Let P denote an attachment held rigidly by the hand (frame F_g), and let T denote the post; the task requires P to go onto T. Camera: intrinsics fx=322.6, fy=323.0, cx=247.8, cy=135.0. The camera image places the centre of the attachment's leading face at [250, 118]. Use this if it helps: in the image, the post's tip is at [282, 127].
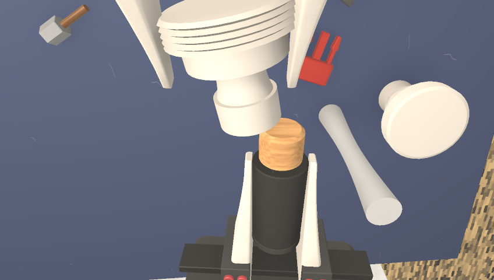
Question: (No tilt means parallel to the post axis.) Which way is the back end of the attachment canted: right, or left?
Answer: It's canted left.
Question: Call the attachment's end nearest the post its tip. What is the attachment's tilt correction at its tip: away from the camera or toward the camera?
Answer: The tip needs 2° toward the camera.
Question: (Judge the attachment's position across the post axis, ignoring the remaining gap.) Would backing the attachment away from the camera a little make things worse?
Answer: Yes
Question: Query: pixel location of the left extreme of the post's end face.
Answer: [263, 127]
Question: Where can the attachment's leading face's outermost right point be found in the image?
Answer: [281, 114]
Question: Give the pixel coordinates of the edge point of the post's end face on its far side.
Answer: [281, 117]
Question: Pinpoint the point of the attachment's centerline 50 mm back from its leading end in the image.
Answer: [228, 16]
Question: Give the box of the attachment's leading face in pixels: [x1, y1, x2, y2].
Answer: [220, 103, 281, 136]
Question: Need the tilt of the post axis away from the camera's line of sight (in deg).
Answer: 58°
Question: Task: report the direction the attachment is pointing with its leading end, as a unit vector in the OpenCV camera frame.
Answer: [0.19, 0.81, 0.56]
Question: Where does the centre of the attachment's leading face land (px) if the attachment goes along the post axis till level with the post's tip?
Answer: [250, 123]
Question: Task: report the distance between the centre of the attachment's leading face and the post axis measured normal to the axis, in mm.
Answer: 15.9 mm
